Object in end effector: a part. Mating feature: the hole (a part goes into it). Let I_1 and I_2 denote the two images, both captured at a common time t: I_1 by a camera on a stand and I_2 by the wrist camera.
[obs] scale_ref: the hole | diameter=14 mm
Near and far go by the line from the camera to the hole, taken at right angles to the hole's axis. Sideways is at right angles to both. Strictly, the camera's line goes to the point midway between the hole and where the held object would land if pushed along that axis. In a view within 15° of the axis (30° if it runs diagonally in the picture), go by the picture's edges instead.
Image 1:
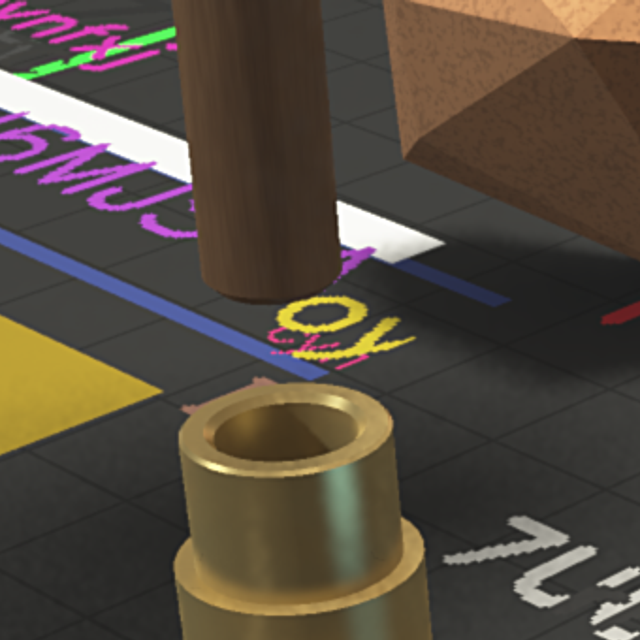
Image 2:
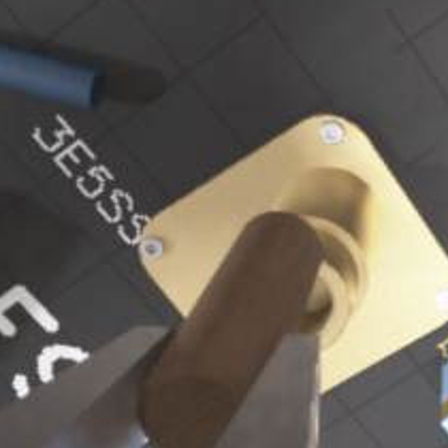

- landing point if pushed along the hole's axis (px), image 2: [291, 230]
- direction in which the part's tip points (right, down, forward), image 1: [-0.03, 0.85, 0.53]
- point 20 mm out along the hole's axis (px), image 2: [270, 356]
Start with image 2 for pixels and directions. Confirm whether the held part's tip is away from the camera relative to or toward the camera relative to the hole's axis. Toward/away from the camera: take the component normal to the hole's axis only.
toward
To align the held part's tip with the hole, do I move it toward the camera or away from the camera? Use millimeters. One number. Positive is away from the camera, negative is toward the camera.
13
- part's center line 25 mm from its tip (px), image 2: [250, 313]
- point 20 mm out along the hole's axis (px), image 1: [264, 233]
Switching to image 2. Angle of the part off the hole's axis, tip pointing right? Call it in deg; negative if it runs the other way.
-1
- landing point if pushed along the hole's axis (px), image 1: [282, 366]
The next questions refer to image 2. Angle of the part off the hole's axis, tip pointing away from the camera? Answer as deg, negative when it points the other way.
0
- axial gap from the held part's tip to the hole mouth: 9 mm
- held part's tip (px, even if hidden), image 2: [281, 248]
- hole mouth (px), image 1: [285, 426]
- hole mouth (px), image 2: [292, 305]
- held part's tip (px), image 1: [273, 282]
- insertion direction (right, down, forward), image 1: [-0.01, 0.85, 0.52]
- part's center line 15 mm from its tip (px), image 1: [259, 139]
